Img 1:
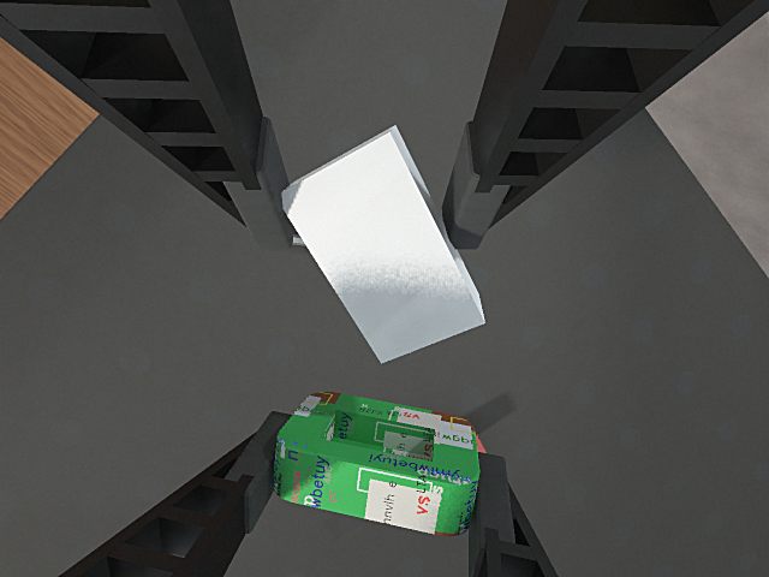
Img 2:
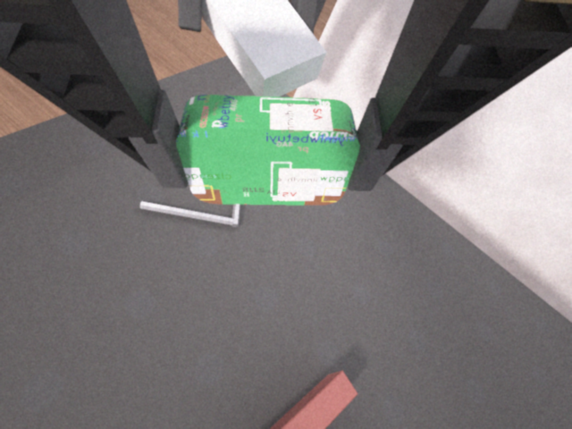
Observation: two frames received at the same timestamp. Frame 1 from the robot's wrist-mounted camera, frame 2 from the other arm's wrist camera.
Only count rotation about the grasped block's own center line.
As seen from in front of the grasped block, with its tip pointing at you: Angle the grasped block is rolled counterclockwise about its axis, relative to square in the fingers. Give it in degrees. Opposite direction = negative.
+9
